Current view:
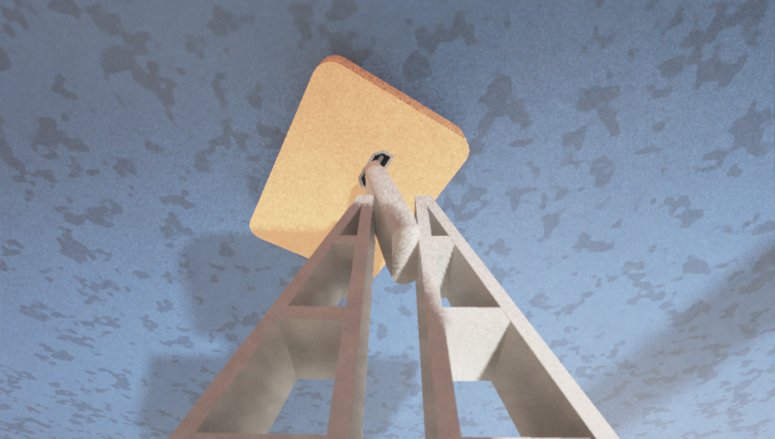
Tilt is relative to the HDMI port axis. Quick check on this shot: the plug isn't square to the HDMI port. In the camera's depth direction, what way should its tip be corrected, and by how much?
Toward the camera, 8°

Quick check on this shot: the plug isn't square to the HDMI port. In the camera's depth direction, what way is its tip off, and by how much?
Away from the camera, 8°

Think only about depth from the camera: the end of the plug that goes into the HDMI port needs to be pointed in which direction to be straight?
Toward the camera

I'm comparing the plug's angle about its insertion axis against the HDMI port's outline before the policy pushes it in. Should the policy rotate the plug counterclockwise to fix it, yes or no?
No.

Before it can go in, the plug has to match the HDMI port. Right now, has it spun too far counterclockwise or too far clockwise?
counterclockwise

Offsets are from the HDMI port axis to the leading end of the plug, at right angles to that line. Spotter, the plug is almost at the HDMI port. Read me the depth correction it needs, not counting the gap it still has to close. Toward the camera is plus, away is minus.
+0.8 mm

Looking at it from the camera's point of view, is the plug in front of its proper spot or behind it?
behind

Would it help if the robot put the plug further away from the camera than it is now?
No

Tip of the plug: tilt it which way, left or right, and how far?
12° to the right

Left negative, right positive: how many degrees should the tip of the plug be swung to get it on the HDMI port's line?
12°

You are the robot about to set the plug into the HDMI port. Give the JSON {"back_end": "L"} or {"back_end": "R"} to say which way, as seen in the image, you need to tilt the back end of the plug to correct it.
{"back_end": "L"}
